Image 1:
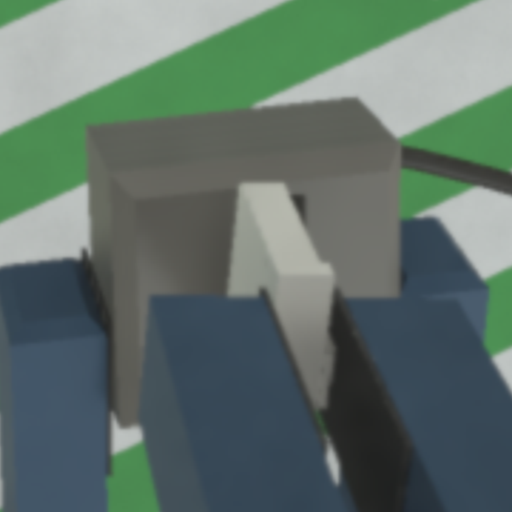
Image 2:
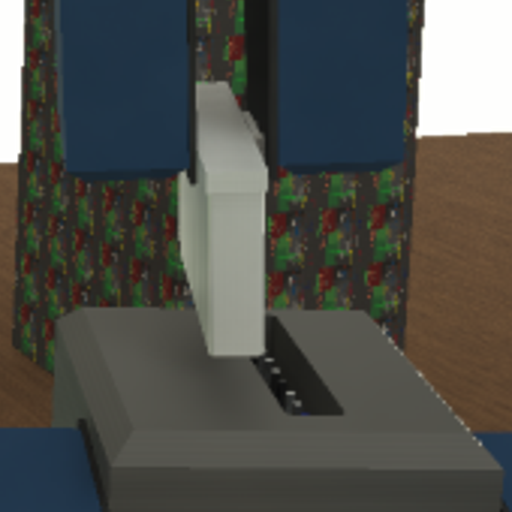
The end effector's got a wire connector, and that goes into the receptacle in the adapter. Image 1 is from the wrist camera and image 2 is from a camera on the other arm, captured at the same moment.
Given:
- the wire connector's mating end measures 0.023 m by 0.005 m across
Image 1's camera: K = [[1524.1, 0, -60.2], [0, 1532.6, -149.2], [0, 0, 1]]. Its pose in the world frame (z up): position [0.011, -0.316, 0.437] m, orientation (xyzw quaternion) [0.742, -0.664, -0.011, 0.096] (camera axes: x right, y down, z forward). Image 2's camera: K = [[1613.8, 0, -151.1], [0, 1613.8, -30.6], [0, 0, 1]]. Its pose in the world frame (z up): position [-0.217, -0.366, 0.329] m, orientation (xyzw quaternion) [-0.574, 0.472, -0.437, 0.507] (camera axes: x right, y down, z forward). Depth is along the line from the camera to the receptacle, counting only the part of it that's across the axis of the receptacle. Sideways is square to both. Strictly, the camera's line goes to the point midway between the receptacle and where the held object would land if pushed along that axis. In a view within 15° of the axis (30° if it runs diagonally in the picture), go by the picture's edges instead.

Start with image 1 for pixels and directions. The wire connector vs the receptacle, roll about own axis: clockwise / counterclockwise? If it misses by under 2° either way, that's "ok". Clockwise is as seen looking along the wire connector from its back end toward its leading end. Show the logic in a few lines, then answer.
Across its leading end, its midline runs from (229, 272) to (273, 272)
Matched to the receptacle, that would run from (229, 273) to (273, 270)
So it's rolled about 5° clockwise
So: Clockwise
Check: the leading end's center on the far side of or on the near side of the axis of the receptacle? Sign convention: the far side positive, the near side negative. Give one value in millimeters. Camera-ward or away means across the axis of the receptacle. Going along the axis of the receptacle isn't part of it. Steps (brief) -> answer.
Image 1: leading end at (251, 272), receptacle at (283, 289)
Image 2: leading end at (219, 301), receptacle at (280, 361)
Let g be the gap along the axis, d the offset away from image 1's camera, and s the offset to the right in image 1
s ≈ -2.0 mm
In image 1 it looks -3.3 mm out along the axis: 0.57 g + 0.82 d + 0.01 s = -3.3
In image 2 it looks 5.0 mm out along the axis: 0.92 g - 0.27 d + 0.27 s = 5.0
Solving: g = 4.0 mm, d = -6.8 mm
So: -6.8
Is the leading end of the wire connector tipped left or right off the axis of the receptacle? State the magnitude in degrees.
7° right
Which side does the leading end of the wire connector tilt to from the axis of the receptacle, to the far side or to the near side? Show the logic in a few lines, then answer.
Leading end at (251, 272)
10 mm back along its center line: (272, 326)
If it were straight, that would be at (280, 319)
The difference has a component of 2.4 px to the far side
At about 8.25 px/mm, that's 2.4 / 8.25 = 0.3 mm
Its back end leans asin(0.3 / 10) = 2° that way, so its leading end points to the near side
So: Near side
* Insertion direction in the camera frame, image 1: [-0.11, -0.23, 0.97]
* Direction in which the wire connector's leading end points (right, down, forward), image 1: [-0.03, -0.31, 0.95]
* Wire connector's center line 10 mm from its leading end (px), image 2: (218, 209)
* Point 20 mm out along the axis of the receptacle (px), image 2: (293, 163)
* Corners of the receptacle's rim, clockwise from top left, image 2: (222, 314), (275, 314), (347, 415), (286, 415)
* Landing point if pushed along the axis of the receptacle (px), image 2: (216, 340)
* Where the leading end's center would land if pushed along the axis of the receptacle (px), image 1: (240, 254)
